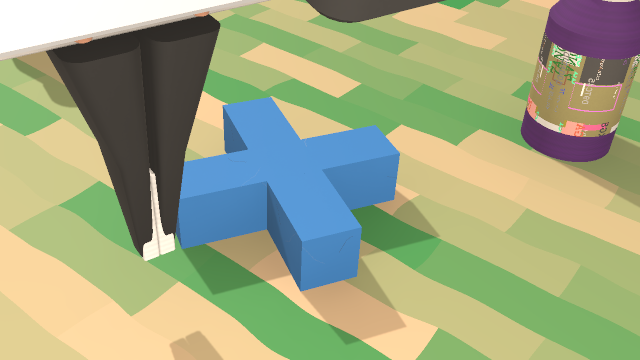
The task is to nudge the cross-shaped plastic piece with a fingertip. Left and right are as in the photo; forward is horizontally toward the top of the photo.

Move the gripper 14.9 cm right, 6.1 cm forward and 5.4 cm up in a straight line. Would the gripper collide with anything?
No.
